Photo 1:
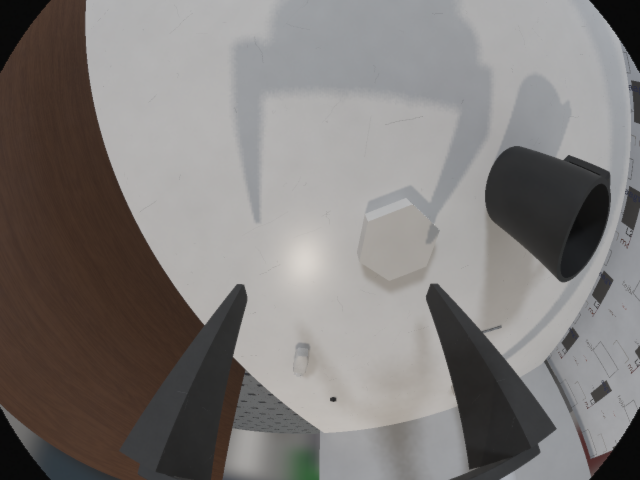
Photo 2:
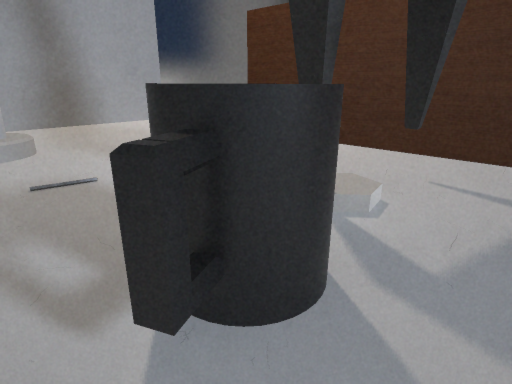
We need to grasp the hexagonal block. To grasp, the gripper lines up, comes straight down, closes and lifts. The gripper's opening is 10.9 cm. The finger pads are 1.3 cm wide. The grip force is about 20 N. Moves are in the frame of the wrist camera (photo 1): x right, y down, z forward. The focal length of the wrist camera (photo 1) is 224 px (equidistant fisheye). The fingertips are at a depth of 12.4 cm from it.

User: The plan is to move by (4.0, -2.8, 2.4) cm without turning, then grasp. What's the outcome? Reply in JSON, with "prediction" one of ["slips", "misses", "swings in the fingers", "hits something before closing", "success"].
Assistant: {"prediction": "success"}

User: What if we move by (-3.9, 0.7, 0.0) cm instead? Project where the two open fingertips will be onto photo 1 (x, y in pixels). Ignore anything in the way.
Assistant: (191, 298) and (366, 306)

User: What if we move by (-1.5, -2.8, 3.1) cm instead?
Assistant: (239, 242) and (391, 243)
